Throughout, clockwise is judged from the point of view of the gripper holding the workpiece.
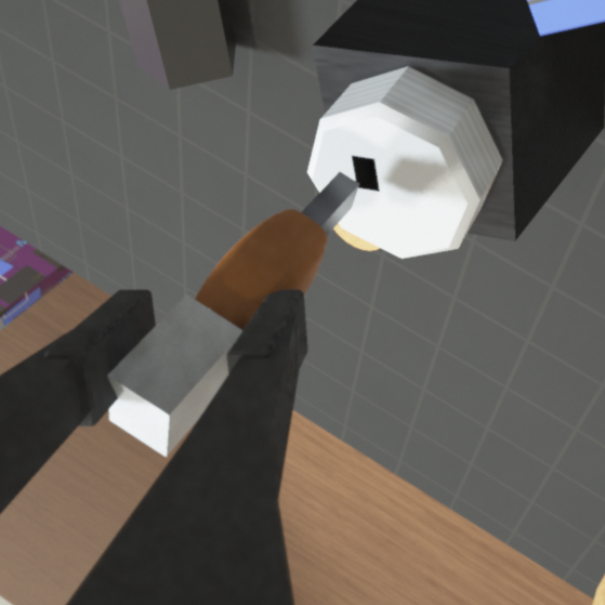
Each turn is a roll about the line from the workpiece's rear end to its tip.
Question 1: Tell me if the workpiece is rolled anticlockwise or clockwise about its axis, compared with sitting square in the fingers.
Clockwise
